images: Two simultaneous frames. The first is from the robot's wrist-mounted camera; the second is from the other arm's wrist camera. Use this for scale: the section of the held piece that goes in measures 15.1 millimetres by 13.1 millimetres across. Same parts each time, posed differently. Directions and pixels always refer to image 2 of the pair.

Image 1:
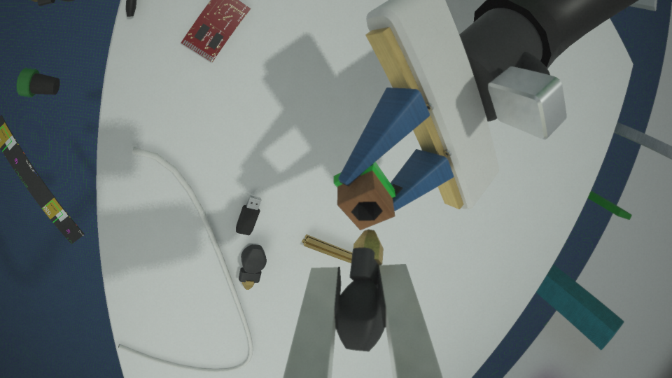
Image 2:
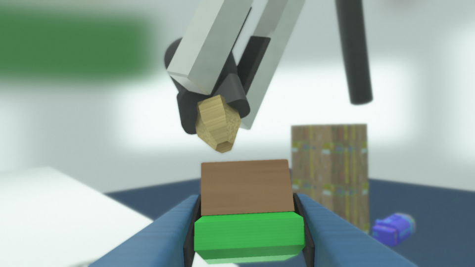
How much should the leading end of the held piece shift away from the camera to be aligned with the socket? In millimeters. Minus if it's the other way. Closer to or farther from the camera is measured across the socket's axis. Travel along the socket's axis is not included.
-1.4
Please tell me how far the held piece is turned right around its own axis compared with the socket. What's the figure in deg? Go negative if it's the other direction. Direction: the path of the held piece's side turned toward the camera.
-13
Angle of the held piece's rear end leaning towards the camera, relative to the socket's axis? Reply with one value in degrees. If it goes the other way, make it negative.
-15
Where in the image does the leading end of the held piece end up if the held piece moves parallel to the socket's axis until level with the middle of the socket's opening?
[225, 174]
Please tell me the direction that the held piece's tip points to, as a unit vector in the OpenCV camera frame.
[0.24, 0.74, -0.62]
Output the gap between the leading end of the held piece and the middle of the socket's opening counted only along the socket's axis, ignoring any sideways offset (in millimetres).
8.9

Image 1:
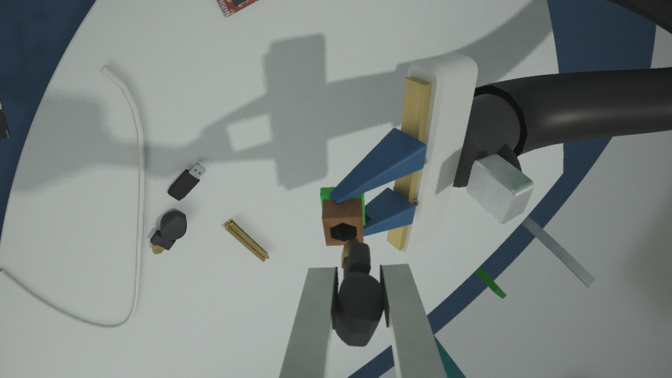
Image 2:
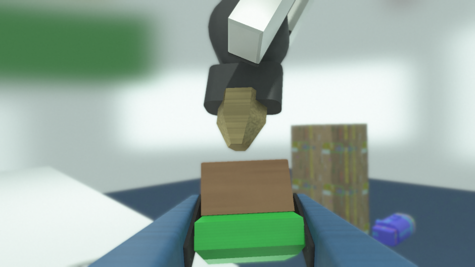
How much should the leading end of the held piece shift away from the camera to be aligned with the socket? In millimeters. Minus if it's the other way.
5.9
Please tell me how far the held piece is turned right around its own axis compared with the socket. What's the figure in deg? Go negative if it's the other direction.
-14
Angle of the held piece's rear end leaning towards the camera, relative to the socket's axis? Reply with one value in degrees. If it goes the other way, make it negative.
0
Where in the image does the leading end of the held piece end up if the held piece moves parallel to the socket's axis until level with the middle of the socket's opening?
[239, 166]
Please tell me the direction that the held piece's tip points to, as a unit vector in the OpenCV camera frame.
[-0.09, 0.90, -0.42]
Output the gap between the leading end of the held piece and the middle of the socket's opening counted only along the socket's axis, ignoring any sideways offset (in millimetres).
5.5

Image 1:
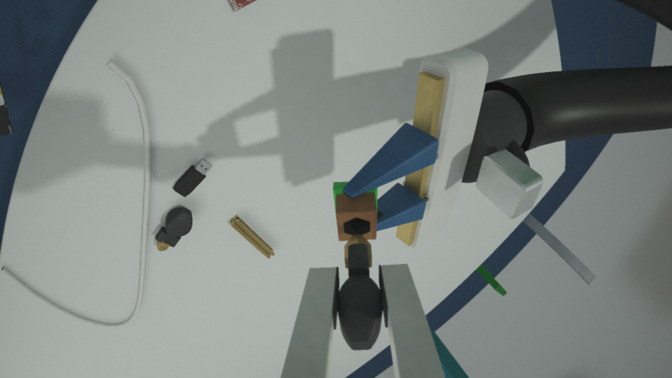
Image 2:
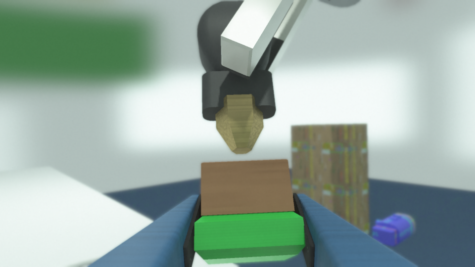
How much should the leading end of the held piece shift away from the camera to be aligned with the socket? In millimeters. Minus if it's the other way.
0.0
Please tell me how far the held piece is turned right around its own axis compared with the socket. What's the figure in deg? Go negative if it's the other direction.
0
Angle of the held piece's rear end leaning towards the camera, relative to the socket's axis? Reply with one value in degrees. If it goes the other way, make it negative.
0
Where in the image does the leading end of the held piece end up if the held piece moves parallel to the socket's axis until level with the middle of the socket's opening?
[242, 172]
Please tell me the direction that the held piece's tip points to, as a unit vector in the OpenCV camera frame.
[0.05, 0.90, -0.42]
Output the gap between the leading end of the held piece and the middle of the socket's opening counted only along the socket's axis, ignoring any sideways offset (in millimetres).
6.8

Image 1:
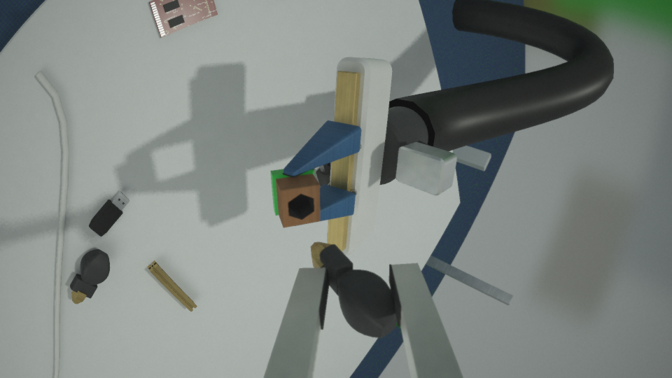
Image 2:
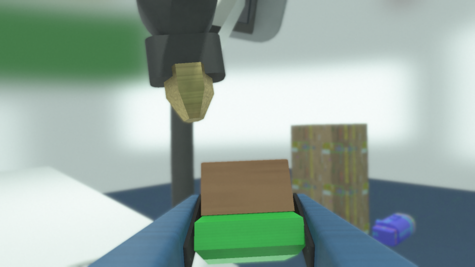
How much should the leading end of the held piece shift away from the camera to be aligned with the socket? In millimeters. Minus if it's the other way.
2.2
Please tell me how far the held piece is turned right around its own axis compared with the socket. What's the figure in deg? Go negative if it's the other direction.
8
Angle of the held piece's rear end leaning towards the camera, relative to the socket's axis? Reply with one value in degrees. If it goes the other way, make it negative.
15
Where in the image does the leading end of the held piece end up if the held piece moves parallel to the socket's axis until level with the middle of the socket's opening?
[193, 171]
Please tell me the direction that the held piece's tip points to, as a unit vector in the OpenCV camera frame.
[0.16, 0.97, -0.17]
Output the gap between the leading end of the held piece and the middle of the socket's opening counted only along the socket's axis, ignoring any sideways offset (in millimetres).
16.6
